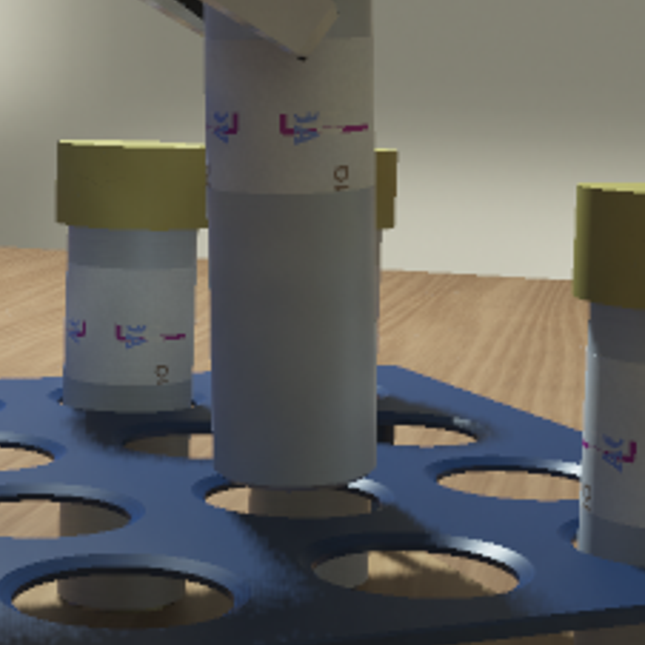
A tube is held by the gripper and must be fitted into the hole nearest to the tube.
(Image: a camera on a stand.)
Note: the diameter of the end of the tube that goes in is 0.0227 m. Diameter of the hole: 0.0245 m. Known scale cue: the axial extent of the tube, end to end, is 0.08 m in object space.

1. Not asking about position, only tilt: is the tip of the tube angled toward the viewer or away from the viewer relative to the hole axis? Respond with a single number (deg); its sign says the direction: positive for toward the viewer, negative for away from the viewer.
-3.1
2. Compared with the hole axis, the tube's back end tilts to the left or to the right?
Left
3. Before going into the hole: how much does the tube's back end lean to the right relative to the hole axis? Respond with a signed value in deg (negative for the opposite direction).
-3.0
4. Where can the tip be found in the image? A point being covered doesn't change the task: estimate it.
[295, 470]
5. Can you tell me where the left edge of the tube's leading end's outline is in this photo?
[221, 471]
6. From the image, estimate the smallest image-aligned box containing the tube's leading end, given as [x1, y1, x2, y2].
[221, 450, 368, 491]
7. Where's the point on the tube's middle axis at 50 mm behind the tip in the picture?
[289, 108]
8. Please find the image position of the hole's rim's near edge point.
[292, 513]
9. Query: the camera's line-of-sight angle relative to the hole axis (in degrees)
76.6 degrees
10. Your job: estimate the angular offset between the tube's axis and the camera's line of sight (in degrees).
74.2 degrees
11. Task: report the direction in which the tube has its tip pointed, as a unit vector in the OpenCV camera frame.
[0.01, 0.99, 0.11]
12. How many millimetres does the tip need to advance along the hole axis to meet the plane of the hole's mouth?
3.0 mm
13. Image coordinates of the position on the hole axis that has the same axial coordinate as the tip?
[293, 470]
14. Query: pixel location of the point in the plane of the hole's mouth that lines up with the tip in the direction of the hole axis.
[294, 491]
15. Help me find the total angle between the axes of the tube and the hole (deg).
4.3 degrees
